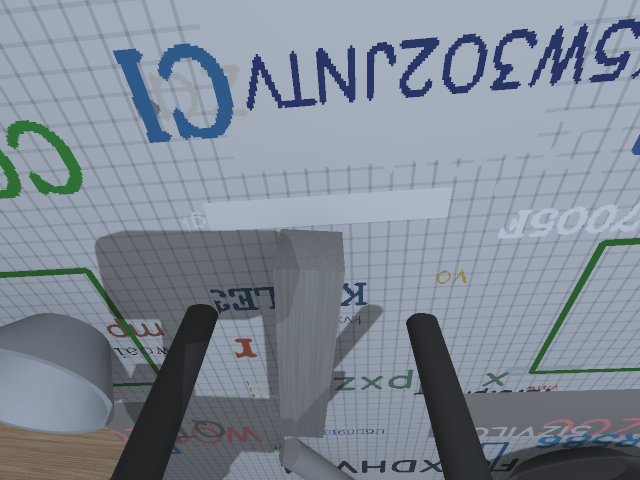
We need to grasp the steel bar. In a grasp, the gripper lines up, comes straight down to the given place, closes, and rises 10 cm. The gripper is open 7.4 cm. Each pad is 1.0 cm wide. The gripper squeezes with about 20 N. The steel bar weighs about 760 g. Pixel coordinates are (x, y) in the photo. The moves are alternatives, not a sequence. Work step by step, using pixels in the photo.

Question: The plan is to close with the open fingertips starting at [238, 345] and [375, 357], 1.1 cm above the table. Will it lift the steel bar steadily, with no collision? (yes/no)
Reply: Way in: clear.
The fingers overlap it by 1.4 cm from their tips.
Width at the pads: 2.6 cm
Once gripped, the pads press on it head-on.
Weight: about 760 g
Center of mass: [306, 353], 0.1 cm horizontally from the middle of where it's gripped
The pads can hold that.
Answer: yes

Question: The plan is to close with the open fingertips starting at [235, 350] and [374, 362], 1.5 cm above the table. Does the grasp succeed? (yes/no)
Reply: Way in: clear.
The fingers overlap it by 1.1 cm from their tips.
Width at the pads: 2.6 cm
Once gripped, the pads press on it head-on.
Weight: about 760 g
Center of mass: [306, 353], 0.1 cm horizontally from the middle of where it's gripped
The pads can hold that.
Answer: yes

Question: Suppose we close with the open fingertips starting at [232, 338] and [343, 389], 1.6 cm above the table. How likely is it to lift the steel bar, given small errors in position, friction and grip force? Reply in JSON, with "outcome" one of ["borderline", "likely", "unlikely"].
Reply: Way in: clear.
The fingers overlap it by 1.0 cm from their tips.
They meet a corner or a slope.
That's too steep for friction to hold.
Answer: {"outcome": "unlikely"}
